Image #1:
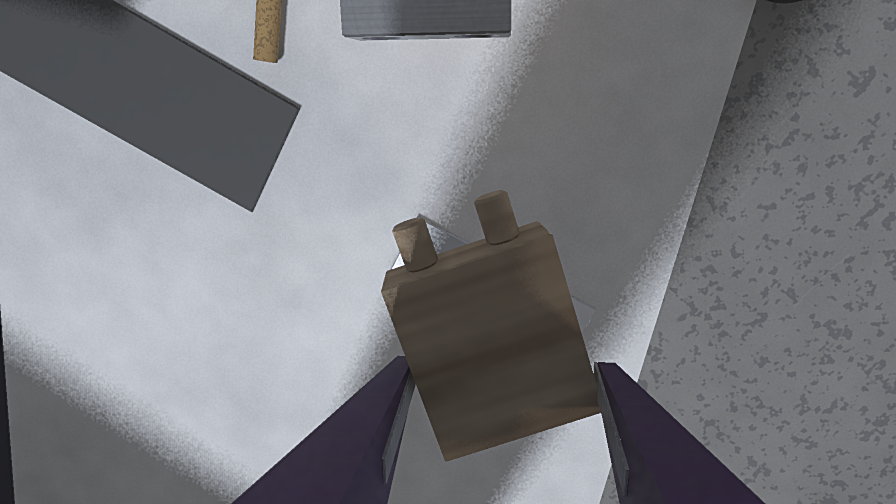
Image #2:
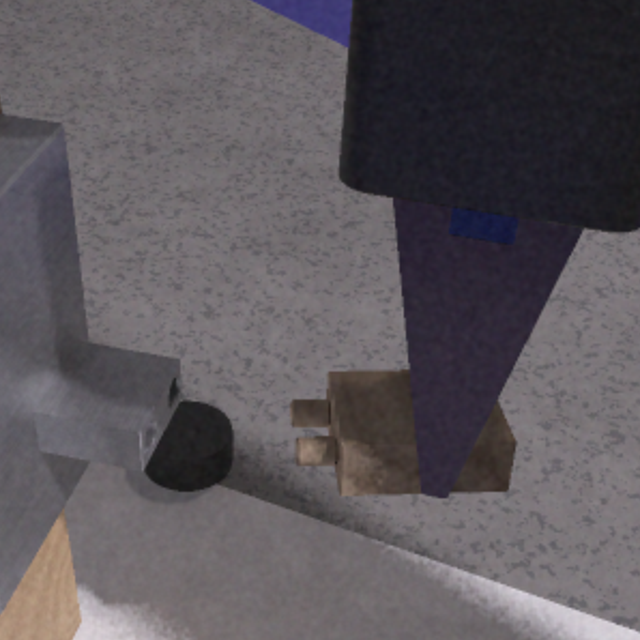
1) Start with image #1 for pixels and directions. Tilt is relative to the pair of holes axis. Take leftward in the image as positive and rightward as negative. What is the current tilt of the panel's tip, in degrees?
17°

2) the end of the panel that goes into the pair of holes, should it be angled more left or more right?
right

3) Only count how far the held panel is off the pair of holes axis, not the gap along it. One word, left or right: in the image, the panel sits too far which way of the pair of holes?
right

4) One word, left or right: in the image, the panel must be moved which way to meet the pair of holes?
left

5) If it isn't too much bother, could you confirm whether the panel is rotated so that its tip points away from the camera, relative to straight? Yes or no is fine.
Yes
